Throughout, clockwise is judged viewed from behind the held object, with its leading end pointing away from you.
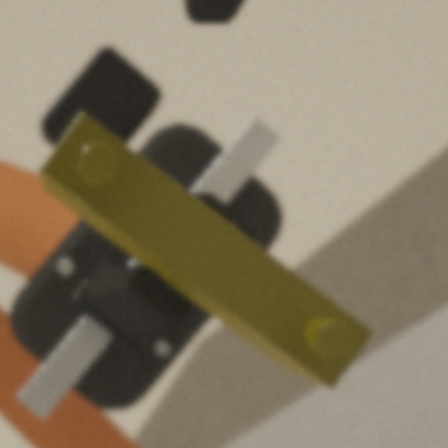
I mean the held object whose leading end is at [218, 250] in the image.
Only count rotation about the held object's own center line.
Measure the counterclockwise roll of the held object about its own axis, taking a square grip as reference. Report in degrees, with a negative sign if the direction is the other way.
-4

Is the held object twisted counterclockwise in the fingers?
no
